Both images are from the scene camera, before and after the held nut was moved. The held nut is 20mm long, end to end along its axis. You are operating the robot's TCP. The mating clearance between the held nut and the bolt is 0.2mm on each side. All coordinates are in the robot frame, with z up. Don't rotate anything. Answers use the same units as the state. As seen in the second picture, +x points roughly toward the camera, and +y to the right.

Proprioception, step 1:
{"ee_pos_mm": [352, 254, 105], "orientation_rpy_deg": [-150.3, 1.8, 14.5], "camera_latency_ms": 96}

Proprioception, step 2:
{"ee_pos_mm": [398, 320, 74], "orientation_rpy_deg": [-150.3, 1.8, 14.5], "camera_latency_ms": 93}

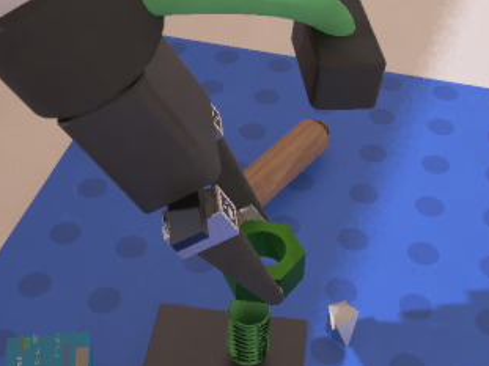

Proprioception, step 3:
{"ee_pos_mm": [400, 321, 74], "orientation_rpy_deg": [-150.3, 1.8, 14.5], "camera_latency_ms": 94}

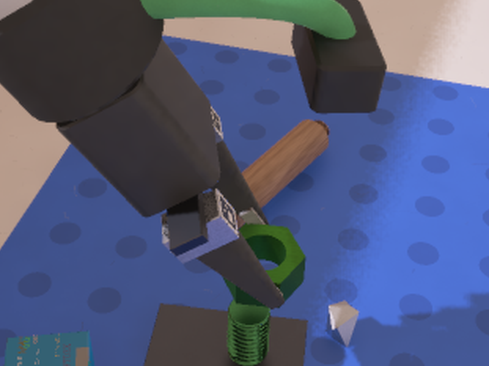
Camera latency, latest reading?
94 ms
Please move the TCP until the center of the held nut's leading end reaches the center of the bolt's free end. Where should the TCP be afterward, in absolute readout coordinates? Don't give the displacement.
[402, 315, 49]
